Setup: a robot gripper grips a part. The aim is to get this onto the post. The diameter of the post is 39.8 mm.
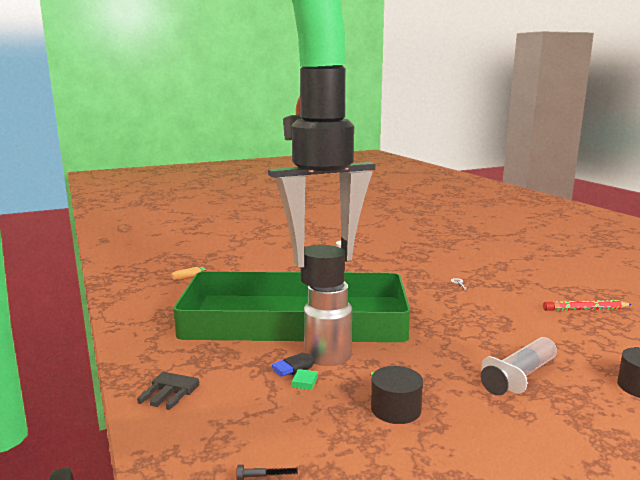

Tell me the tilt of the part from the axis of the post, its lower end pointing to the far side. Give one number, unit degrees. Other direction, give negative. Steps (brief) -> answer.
If it were straight, the part would be seen about 69° from end-on
It's seen about 69° from end-on
Its top leans 69 - 69 = 0°
=> 0

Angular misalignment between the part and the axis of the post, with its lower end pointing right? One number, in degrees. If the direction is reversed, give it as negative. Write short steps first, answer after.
Lower end at (322, 280)
30 mm back along its center line: (323, 251)
If it were straight, that would be at (322, 251)
The difference has a component of 1.1 px right
At about 1.02 px/mm, that's 1.1 / 1.02 = 1.1 mm
Its top leans asin(1.1 / 30) = 2° that way, so its lower end points left
=> -2

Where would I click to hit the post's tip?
(328, 284)

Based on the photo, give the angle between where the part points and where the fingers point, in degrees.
2

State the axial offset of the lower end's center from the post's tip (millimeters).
5.0

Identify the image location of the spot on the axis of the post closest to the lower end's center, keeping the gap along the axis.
(328, 280)

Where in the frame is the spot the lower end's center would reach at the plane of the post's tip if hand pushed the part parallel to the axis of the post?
(322, 284)
